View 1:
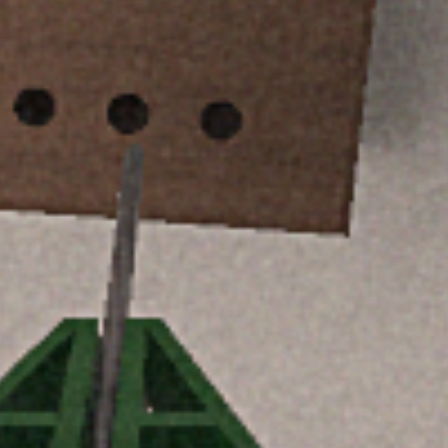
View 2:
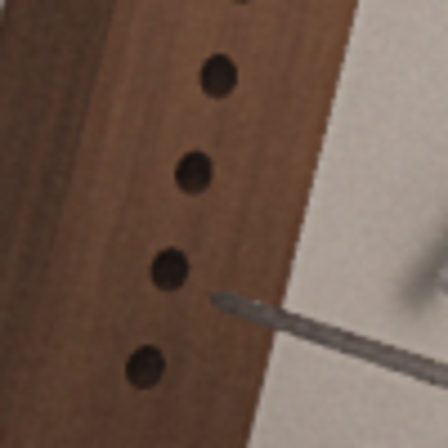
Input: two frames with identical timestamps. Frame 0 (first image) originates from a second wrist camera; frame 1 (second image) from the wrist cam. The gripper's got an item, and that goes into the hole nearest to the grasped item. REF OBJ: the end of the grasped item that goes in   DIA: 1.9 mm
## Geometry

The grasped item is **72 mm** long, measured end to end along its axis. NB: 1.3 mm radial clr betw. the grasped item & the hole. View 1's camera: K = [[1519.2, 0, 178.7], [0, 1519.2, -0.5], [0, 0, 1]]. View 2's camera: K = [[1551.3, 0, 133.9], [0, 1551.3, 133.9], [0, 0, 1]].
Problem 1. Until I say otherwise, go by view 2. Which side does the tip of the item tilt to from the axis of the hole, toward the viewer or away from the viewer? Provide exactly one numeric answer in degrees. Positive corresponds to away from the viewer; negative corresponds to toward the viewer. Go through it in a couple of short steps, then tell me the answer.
If it were straight, the item would be seen about 35° from end-on
It's seen about 35° from end-on
Its tail end leans 35 - 35 = 0°
Answer: 0
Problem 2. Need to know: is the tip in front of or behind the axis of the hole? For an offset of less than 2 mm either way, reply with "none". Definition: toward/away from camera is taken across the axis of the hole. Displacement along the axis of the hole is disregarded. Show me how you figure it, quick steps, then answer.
View 2: tip at (208, 295), hole at (169, 270)
View 1: tip at (135, 144), hole at (128, 114)
Let g be the gap along the axis, d the offset away from view 2's camera, and s the offset downward in view 2
s ≈ 1.1 mm
In view 2 it looks 4.1 mm out along the axis: 0.55 g + 0.83 d - 0.01 s = 4.1
In view 1 it looks 2.9 mm out along the axis: 0.33 g - 0.94 d + 0.06 s = 2.9
Solving: g = 7.9 mm, d = -0.3 mm
Answer: none
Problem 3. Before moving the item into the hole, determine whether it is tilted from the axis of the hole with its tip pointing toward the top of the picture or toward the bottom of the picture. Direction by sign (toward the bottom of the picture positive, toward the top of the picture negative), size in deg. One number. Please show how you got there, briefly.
Tip at (208, 295)
30 mm back along its center line: (420, 367)
If it were straight, that would be at (420, 369)
The difference has a component of 2.0 px toward the top of the picture
At about 13.01 px/mm, that's 2.0 / 13.01 = 0.2 mm
Its tail end leans asin(0.2 / 30) = 0° that way
Answer: 0
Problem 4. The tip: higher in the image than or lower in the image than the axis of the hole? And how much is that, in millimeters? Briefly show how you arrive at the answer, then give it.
Tip at (208, 295), hole at (169, 270)
Gap along the axis ≈ 7.9 mm
Pushed straight in, it lands at (164, 279)
Its miss has a component of 11.2 px toward the bottom of the picture
Scale that way ≈ 10.22 px/mm
Offset = 11.2 / 10.22 = 1.1 mm
Answer: 1.1 mm lower
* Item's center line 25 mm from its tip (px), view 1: (124, 247)
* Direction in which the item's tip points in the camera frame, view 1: [0.01, -0.26, 0.97]
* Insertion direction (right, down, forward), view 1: [0.00, -0.26, 0.97]
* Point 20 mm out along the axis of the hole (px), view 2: (290, 310)
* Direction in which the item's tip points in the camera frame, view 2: [-0.51, -0.10, 0.86]
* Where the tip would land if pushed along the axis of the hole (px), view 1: (138, 118)
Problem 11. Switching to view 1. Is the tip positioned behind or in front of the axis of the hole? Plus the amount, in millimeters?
0.3 mm behind
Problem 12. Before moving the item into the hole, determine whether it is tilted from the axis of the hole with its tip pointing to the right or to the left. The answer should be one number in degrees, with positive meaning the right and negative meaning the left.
0
